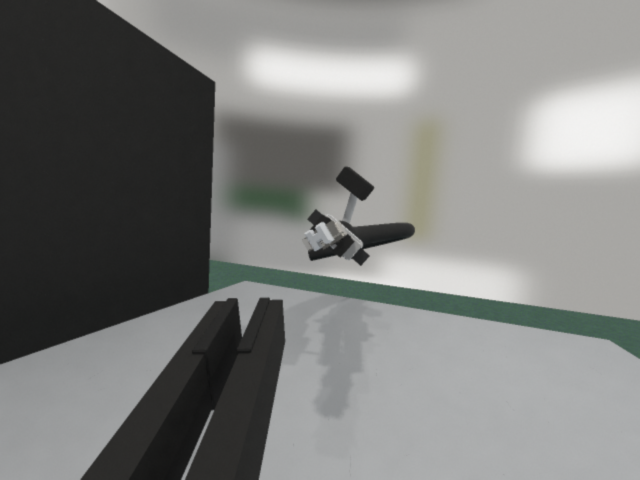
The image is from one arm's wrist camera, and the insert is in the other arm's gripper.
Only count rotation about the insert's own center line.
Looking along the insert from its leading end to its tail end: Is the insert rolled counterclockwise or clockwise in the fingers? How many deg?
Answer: 18 degrees clockwise
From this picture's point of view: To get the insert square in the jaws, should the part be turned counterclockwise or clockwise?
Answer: counterclockwise
